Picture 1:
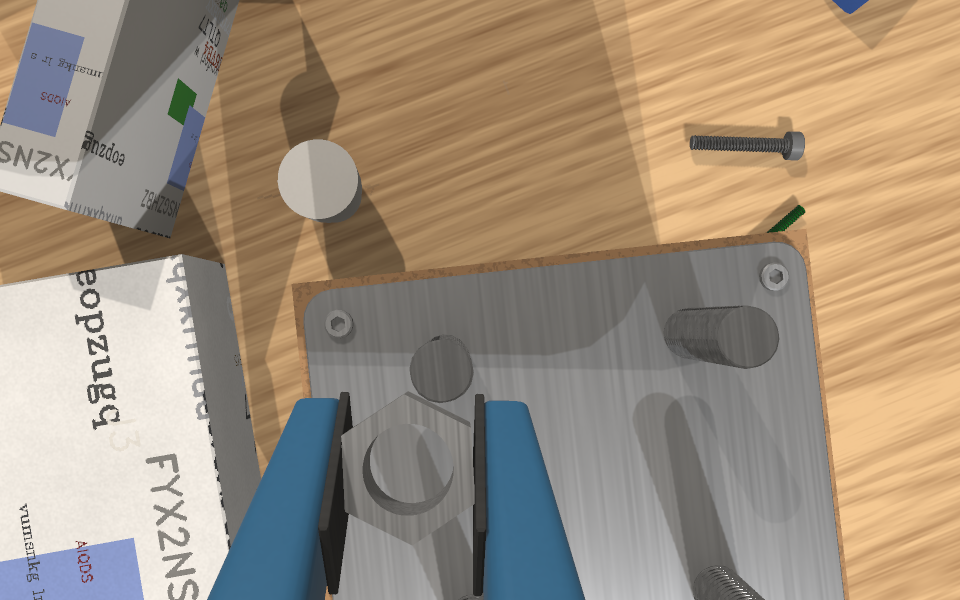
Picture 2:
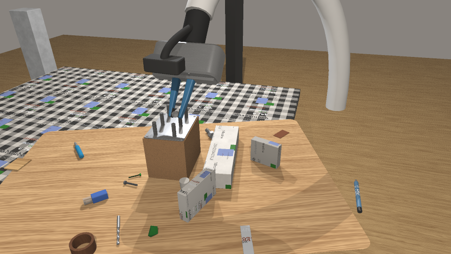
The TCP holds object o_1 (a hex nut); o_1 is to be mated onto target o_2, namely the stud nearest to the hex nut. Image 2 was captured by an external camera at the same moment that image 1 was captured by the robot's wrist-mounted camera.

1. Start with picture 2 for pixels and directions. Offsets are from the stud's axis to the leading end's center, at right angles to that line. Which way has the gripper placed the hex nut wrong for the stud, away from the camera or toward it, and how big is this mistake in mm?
Away from the camera, 6.4 mm.
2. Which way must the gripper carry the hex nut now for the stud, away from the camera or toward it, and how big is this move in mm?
Toward the camera, 6.4 mm.
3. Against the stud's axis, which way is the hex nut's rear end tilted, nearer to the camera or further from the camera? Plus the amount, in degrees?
1.9° nearer
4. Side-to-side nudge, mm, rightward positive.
-6.5 mm
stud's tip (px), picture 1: (441, 371)
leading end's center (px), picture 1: (412, 460)
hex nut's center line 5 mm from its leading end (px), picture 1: (409, 467)
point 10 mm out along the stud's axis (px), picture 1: (439, 377)
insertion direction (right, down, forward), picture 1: [-0.03, 0.02, 1.00]
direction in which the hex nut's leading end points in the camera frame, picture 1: [-0.03, 0.06, 1.00]
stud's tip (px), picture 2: (173, 123)
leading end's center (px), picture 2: (176, 115)
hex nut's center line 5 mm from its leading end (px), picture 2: (175, 113)
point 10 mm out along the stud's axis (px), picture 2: (172, 118)
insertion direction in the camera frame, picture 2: [0.01, 0.88, 0.48]
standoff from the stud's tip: 12.6 mm
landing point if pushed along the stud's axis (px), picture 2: (176, 121)
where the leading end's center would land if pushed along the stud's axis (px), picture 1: (417, 442)
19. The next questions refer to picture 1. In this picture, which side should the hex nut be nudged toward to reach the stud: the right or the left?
It should be nudged toward the right.
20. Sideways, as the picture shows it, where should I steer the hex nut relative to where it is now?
Further right
